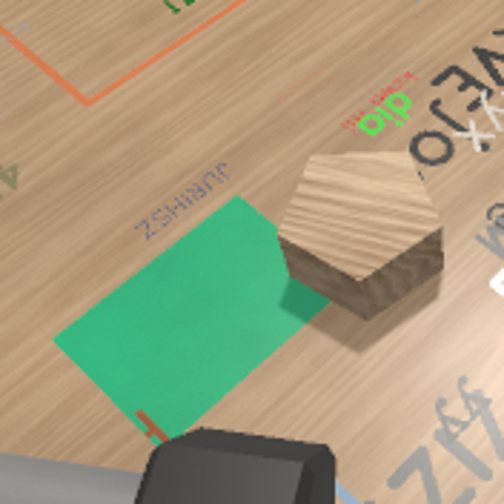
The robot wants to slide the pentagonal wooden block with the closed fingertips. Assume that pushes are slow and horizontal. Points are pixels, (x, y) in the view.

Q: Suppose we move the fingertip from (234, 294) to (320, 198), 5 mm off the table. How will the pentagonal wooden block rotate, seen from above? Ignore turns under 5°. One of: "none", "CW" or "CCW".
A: CW
